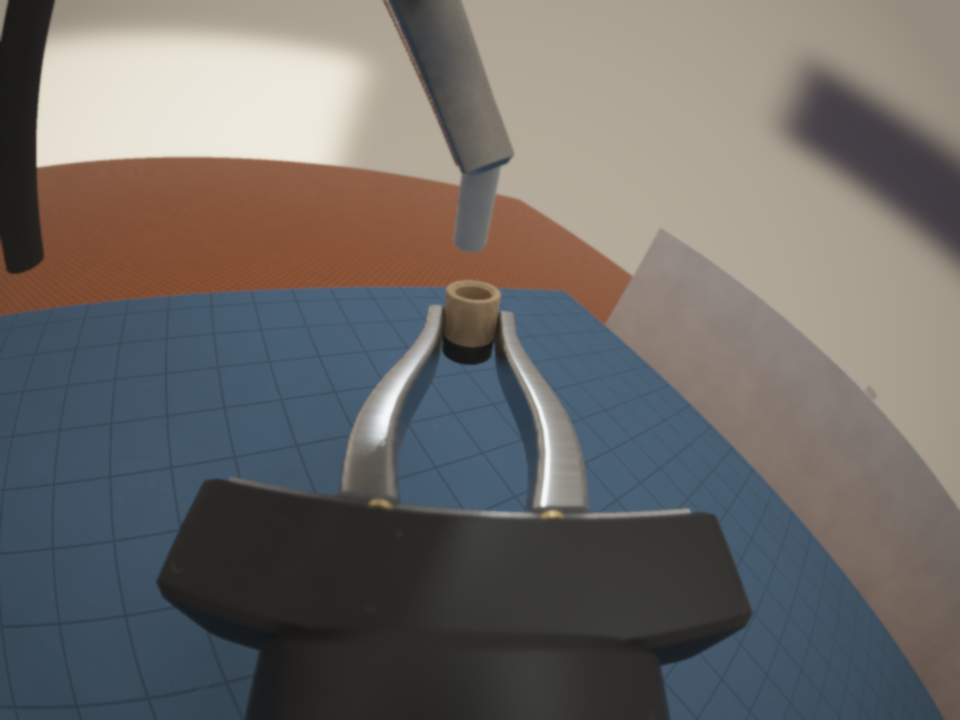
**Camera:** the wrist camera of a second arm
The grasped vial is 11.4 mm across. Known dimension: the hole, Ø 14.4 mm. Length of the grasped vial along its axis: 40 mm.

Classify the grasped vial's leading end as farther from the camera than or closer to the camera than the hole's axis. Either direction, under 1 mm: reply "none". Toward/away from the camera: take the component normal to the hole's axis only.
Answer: Closer
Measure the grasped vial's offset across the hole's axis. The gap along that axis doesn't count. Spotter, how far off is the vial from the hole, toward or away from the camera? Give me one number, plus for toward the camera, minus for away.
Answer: +7 mm
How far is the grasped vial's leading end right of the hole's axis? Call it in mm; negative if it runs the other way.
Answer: -3
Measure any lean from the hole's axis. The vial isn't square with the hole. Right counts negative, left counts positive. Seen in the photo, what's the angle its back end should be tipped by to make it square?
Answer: 2°
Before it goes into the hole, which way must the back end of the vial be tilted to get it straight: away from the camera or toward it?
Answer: The back end must be tilted 20° away from the camera.
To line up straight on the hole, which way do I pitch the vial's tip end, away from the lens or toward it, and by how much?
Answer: Toward the lens, 20°
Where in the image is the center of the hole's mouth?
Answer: [473, 290]
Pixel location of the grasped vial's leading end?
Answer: [469, 243]
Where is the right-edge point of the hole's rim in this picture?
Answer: [492, 292]
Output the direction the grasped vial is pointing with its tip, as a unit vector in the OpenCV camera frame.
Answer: [-0.14, 0.58, 0.80]
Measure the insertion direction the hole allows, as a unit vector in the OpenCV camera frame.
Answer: [-0.11, 0.83, 0.55]
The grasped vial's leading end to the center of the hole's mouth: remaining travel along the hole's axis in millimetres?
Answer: 21 mm
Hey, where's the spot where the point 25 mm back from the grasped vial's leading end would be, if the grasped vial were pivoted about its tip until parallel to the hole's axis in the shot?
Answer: [477, 171]
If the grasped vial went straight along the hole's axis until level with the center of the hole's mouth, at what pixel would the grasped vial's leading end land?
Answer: [463, 297]
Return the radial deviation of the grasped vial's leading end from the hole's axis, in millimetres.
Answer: 8 mm
